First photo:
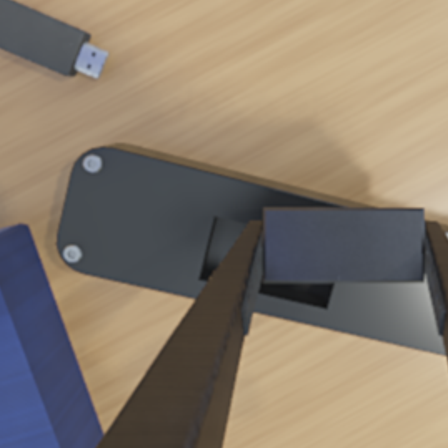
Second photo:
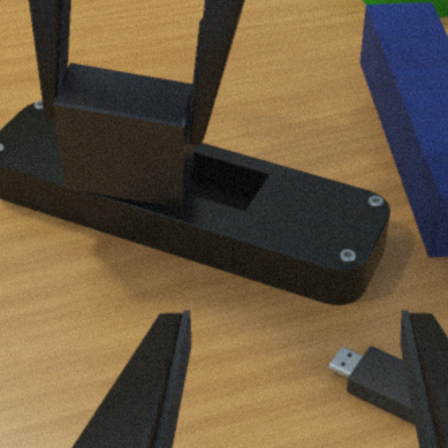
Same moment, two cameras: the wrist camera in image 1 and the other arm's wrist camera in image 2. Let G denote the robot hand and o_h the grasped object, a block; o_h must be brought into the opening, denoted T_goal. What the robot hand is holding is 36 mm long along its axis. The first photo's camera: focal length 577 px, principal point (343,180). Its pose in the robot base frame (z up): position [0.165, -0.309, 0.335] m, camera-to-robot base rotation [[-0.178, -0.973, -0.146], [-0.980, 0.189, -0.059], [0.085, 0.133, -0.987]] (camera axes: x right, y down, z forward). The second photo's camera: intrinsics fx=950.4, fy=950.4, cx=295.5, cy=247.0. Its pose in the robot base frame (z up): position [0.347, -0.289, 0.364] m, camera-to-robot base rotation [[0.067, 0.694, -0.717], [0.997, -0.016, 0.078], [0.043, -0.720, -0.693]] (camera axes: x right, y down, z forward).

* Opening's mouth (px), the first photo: (272,263)
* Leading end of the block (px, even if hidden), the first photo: (343,236)
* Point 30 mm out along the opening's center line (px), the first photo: (267,299)
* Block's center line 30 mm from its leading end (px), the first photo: (343,243)
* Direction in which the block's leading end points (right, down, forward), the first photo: [0.00, 0.04, 1.00]
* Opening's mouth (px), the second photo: (201,175)
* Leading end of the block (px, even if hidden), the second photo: (130,178)
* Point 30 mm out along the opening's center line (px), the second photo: (199,94)
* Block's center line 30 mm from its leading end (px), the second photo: (126,108)
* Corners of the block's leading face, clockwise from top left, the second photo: (81,150), (190,169), (180,207), (68,188)
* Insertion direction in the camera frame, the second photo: [-0.04, 0.72, 0.69]
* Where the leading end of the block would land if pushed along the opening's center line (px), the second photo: (131,186)
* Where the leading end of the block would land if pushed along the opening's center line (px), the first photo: (342,234)

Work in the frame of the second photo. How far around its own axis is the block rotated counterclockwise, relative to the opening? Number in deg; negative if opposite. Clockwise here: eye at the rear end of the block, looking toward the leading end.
15

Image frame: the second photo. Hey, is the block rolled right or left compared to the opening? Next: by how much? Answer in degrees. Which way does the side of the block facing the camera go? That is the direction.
Right, 15 deg

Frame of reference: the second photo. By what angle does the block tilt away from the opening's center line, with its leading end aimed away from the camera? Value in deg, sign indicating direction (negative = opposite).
11

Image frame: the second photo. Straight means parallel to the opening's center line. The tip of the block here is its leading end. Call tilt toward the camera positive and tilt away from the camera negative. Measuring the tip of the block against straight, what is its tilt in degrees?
-11°

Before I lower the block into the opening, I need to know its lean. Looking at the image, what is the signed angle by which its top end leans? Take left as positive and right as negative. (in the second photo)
-2°

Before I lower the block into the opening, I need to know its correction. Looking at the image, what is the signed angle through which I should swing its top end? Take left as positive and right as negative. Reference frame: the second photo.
2°

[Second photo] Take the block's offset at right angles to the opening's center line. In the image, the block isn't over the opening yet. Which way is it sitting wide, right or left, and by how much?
Left, 21 mm

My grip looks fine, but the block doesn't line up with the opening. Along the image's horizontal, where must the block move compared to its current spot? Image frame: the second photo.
To the right of it.

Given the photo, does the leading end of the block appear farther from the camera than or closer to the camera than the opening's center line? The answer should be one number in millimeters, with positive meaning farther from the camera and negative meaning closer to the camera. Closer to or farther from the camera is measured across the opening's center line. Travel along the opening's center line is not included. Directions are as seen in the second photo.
-3
